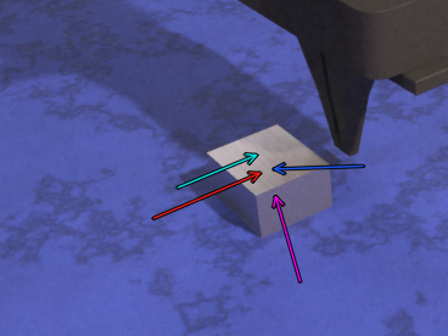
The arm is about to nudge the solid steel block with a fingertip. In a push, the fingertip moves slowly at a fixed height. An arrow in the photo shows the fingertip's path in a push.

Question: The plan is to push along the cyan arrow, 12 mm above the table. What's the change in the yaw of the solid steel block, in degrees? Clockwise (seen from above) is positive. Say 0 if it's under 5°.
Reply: 37
